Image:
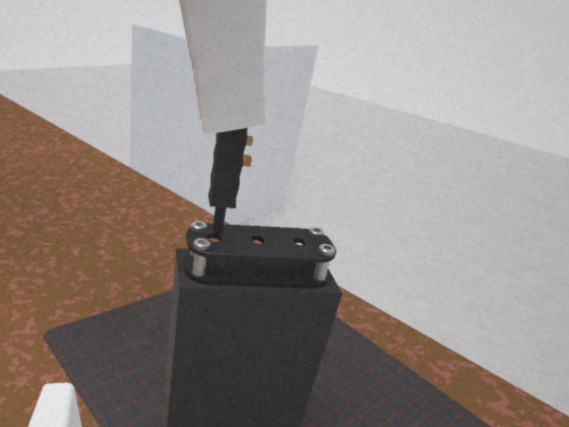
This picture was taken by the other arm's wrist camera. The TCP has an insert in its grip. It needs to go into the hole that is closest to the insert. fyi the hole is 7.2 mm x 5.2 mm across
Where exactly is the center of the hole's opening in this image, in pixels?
(214,237)
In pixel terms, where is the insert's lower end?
(217,229)
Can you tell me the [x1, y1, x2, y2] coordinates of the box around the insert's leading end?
[212, 226, 222, 233]
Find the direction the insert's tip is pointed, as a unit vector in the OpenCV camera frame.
[-0.11, 0.84, 0.54]
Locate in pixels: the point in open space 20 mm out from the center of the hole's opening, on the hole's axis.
(220,192)
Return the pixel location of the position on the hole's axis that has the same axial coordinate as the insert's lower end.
(214,235)
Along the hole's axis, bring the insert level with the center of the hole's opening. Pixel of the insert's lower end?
(217,231)
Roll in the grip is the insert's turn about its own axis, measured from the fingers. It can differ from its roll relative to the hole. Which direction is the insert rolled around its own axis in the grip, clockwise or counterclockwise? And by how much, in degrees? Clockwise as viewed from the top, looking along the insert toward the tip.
Hard to tell from this view: probably between 7 degrees clockwise and 25 degrees counterclockwise. I'd look again from closer, or from another side.
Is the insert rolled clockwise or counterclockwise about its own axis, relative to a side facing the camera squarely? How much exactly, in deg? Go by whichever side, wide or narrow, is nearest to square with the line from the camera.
Unclear from this view: somewhere between 11 degrees clockwise and 21 degrees counterclockwise. A closer look or another angle would help.
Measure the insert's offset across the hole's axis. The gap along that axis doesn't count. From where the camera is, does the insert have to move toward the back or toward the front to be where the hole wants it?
front
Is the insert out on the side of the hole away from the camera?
Yes
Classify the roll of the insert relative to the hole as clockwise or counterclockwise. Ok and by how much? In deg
Hard to tell from this view: probably between 16 degrees clockwise and 17 degrees counterclockwise. A closer look or another angle would help.
